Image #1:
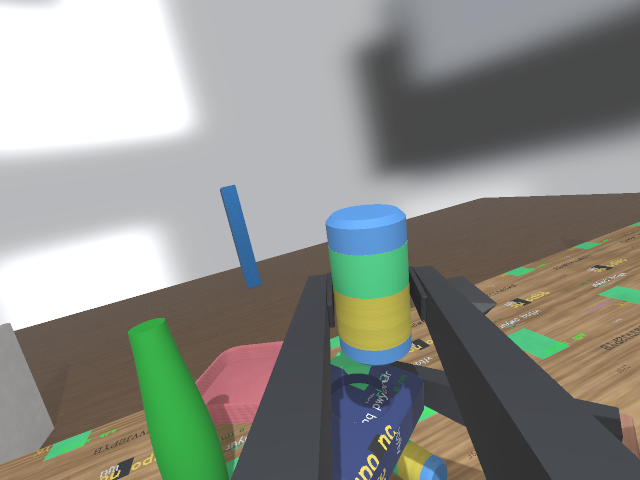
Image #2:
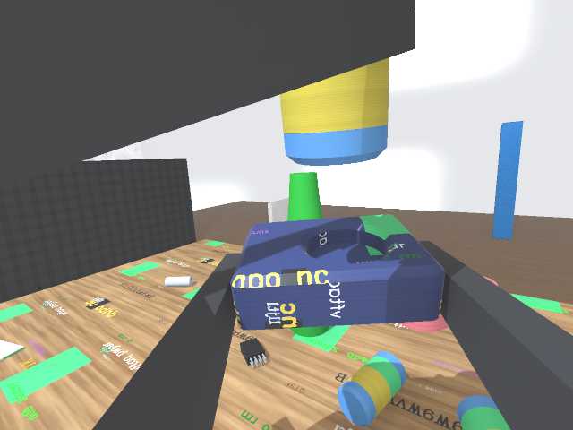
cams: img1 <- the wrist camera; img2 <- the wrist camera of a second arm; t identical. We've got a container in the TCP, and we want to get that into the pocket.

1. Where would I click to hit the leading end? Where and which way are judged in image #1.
(375, 346)
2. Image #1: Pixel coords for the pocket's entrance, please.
(357, 391)
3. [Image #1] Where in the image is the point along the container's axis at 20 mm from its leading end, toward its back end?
(371, 293)
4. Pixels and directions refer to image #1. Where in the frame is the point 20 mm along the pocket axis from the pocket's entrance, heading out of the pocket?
(353, 349)
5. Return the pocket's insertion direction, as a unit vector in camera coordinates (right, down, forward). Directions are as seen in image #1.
[0.11, 0.95, 0.29]
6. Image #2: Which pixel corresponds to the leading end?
(335, 157)
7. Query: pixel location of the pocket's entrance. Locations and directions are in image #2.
(345, 240)
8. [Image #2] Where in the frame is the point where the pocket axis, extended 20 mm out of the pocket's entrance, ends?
(344, 178)
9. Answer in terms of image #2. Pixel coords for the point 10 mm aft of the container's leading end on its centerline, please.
(333, 115)
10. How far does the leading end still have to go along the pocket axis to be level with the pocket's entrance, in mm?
28.4 mm
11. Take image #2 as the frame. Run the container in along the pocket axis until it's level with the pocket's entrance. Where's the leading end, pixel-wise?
(337, 259)
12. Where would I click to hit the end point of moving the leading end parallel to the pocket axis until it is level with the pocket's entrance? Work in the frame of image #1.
(379, 411)
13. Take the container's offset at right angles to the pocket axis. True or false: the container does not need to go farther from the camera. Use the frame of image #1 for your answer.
False
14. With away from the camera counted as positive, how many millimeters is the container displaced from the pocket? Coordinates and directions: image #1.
-10.1 mm
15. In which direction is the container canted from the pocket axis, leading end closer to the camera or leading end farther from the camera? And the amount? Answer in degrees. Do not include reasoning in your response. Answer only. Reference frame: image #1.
0°
